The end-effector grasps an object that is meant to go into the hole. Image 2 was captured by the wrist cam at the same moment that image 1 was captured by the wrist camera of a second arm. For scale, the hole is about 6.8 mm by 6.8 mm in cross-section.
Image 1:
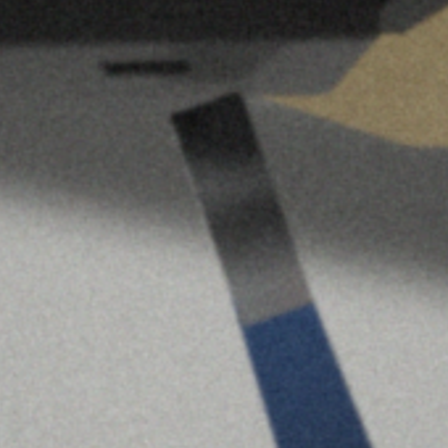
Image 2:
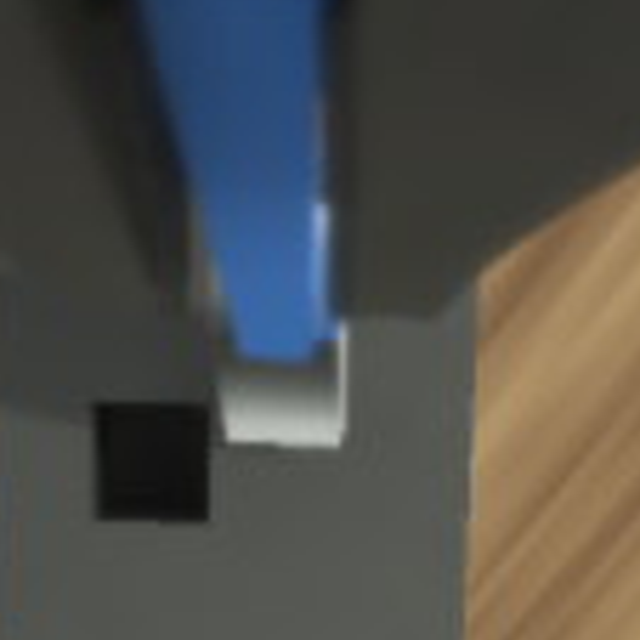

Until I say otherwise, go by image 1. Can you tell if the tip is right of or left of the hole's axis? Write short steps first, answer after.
Tip at (204, 109), hole at (145, 68)
Gap along the axis ≈ 2.3 mm
Pushed straight in, it lands at (203, 81)
Its miss has a component of 57.6 px right
Scale that way ≈ 12.16 px/mm
Offset = 57.6 / 12.16 = 4.7 mm
Final answer: right

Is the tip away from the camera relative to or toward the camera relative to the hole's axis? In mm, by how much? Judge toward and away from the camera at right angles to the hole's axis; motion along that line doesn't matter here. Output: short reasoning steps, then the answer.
Tip at (204, 109), hole at (145, 68)
Gap along the axis ≈ 2.3 mm
Pushed straight in, it lands at (203, 81)
Its miss has a component of 14.4 px away from the camera
Scale that way ≈ 1.88 px/mm
Offset = 14.4 / 1.88 = 7.7 mm
Final answer: 7.7 mm away

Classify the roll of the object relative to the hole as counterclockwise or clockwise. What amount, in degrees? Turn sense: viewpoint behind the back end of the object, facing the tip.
2° clockwise

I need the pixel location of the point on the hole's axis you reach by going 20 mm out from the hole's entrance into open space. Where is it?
(153, 322)

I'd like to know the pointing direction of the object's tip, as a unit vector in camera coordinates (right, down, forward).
[-0.33, -0.94, -0.07]

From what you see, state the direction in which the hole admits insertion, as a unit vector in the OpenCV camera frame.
[-0.02, -0.99, -0.13]

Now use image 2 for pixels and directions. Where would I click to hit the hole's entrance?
(151, 462)

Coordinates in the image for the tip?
(287, 389)

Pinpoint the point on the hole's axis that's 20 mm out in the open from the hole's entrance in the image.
(133, 489)

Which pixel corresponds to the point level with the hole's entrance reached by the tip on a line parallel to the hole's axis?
(286, 387)

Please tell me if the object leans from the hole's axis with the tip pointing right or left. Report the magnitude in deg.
3° right

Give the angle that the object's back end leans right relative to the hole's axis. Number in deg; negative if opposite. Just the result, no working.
-3
